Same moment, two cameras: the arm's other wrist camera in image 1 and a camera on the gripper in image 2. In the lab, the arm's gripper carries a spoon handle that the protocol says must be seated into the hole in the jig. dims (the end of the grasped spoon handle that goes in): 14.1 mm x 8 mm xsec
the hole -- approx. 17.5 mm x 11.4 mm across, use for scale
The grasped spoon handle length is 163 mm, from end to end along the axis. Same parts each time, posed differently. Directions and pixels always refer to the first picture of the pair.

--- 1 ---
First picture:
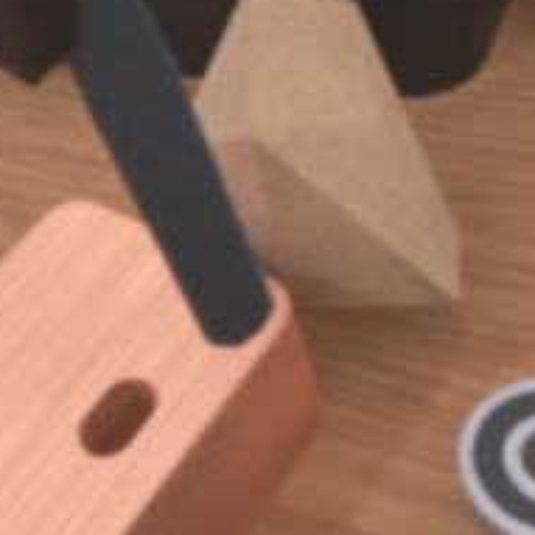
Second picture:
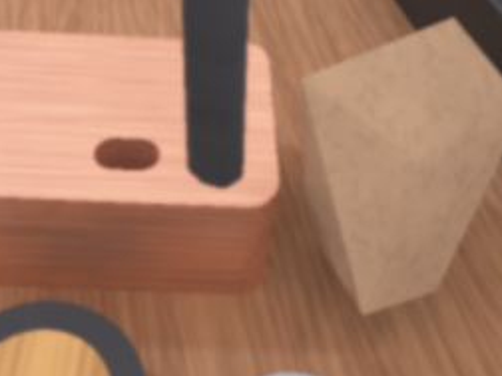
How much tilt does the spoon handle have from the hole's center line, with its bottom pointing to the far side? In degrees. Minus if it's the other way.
1.8
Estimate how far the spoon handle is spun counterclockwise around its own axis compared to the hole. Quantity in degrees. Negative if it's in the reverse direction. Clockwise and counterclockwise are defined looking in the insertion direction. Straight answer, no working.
-20.7
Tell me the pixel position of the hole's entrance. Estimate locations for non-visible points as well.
(118, 416)
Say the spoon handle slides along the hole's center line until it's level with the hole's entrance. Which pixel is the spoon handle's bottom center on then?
(254, 358)
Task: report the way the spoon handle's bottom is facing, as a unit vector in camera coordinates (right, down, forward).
[0.36, 0.65, 0.66]

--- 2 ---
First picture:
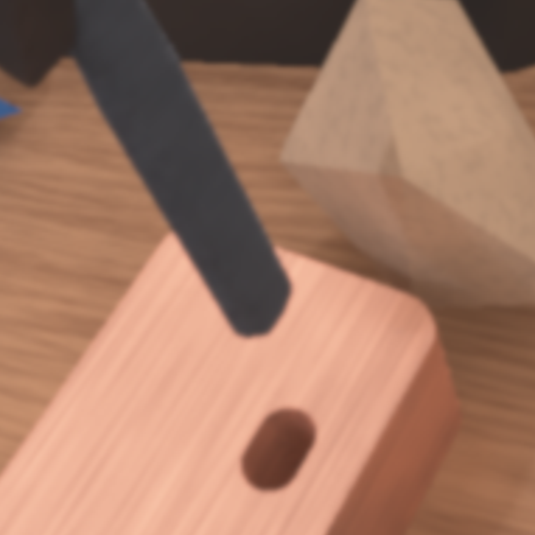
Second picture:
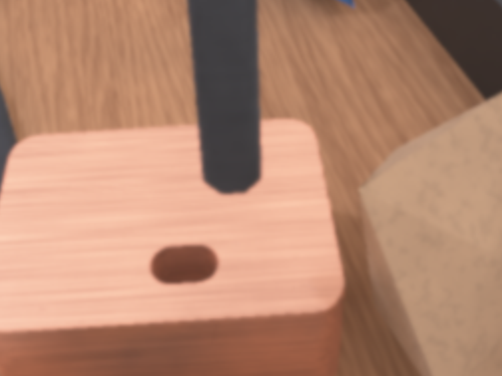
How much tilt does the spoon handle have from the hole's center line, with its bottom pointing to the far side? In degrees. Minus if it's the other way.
-1.9
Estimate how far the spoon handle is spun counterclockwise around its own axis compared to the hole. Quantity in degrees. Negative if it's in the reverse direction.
-2.3
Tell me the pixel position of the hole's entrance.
(278, 448)
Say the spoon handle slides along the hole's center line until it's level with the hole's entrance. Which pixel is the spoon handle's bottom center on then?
(302, 385)
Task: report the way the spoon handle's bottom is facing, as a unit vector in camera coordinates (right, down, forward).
[0.41, 0.62, 0.66]

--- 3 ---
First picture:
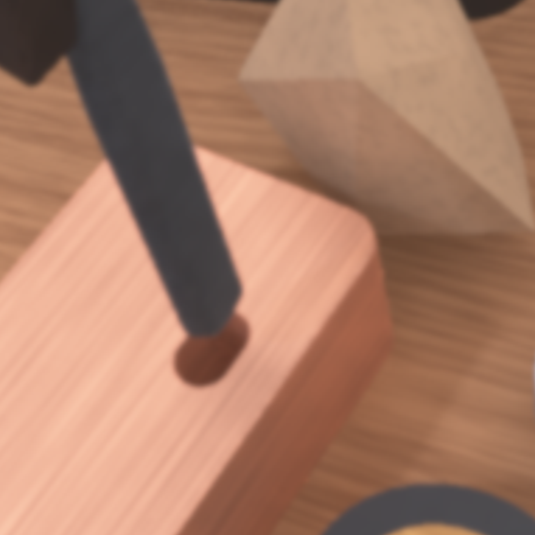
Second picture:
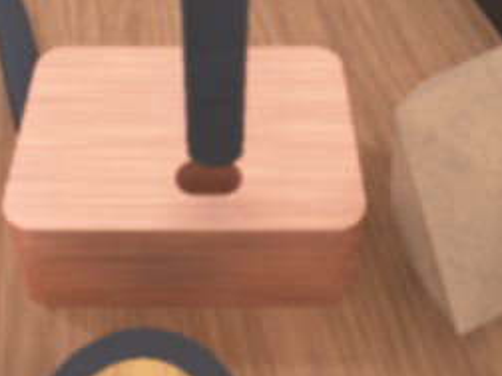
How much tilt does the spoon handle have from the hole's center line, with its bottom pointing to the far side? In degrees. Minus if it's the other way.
-0.1
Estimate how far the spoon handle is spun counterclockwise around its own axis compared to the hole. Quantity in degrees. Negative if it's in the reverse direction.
0.0
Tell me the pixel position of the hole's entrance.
(211, 347)
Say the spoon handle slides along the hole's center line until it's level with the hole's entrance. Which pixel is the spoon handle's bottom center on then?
(228, 347)
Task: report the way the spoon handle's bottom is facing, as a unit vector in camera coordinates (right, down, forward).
[0.31, 0.63, 0.71]

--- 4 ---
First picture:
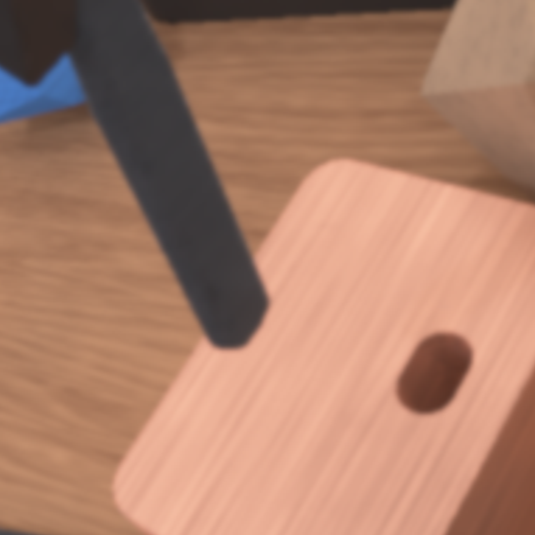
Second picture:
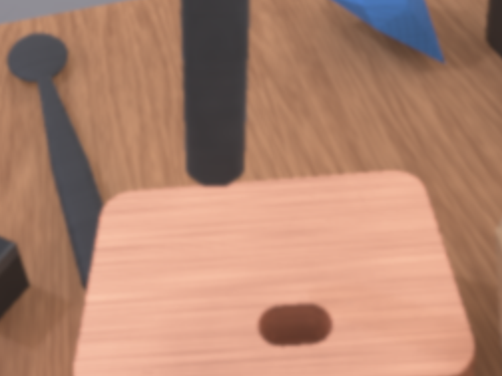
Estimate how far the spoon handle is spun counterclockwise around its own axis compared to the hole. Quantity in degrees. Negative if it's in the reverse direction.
0.0
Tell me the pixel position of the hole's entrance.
(434, 372)
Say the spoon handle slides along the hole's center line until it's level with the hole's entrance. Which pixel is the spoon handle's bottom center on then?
(302, 403)
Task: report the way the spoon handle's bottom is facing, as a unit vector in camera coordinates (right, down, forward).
[0.36, 0.65, 0.66]

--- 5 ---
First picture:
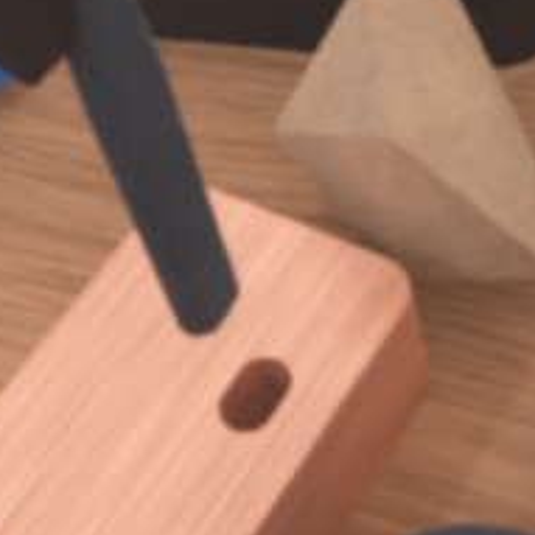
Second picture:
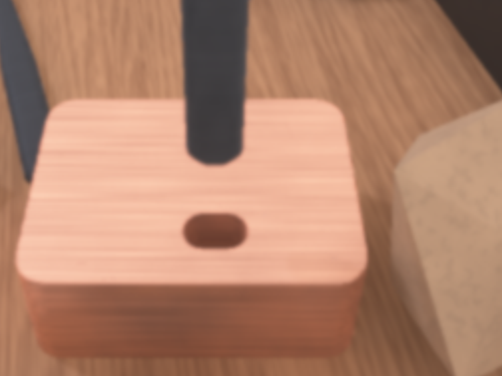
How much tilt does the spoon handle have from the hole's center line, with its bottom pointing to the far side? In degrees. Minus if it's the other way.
2.2
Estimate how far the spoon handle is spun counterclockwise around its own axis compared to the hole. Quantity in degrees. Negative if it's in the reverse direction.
0.0
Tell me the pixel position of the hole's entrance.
(255, 394)
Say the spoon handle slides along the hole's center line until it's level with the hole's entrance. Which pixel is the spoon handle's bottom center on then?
(246, 390)
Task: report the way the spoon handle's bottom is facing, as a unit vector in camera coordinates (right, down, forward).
[0.30, 0.63, 0.72]

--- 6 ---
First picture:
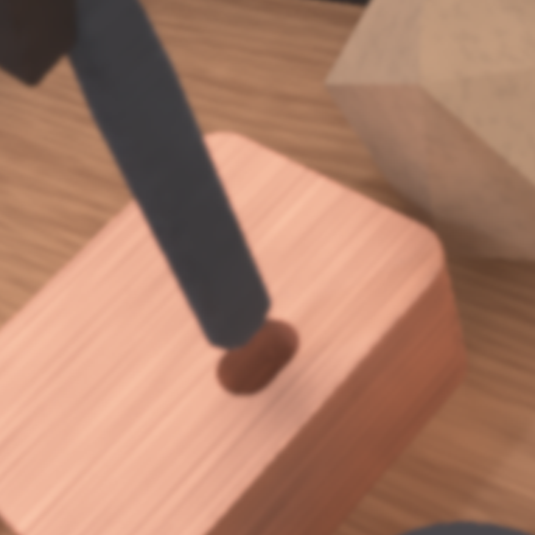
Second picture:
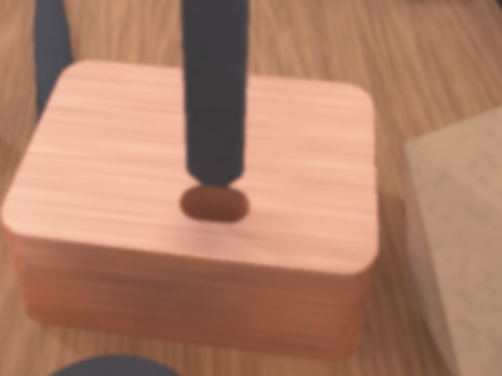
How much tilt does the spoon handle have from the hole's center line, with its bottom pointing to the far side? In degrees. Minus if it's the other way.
-0.1
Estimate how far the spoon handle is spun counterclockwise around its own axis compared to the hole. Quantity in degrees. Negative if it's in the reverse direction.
0.0
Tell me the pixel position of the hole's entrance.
(257, 356)
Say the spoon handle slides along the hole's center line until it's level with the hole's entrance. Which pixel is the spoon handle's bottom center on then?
(255, 355)
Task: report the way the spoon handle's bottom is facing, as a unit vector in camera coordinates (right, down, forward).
[0.36, 0.65, 0.66]
